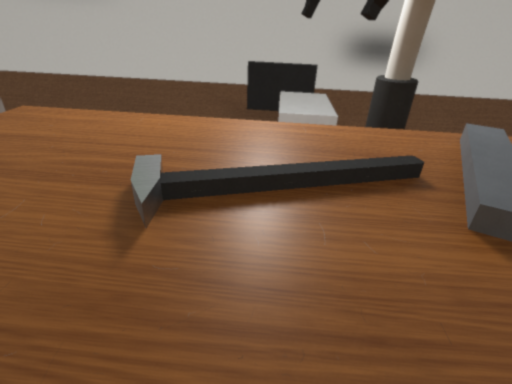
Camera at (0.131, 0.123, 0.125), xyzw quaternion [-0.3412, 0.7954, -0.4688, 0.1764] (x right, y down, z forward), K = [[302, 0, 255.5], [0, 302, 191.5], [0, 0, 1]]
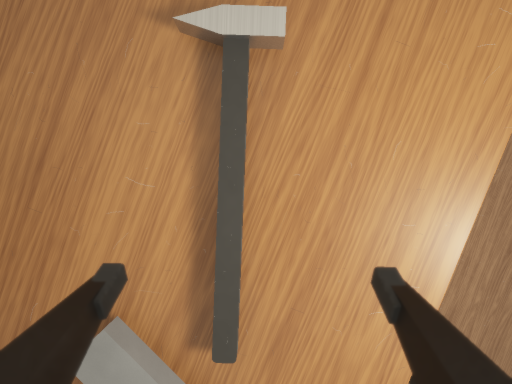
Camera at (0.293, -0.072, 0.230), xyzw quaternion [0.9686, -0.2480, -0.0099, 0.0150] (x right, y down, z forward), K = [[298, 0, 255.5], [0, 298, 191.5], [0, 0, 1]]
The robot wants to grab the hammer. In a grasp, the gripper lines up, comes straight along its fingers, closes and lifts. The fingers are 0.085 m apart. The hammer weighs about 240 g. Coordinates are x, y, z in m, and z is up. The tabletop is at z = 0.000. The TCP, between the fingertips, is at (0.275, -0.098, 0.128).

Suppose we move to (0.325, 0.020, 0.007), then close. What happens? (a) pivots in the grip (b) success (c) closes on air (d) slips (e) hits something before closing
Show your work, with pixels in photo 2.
Open fingertips: (180, 51) and (295, 52)
Their height above the table: 0.007 m
Way in: clear.
The fingers overlap it by 0.010 m from their tips.
Width at the pads: 0.017 m
Once gripped, the pads press on it head-on.
Weight: about 240 g
Center of mass: (239, 57)
The pads can hold that.
Answer: b

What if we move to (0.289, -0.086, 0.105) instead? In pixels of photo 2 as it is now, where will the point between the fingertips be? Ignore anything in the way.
(267, 215)

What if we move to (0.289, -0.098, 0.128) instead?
(284, 254)

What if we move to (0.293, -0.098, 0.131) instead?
(295, 250)

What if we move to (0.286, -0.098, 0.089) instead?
(273, 236)
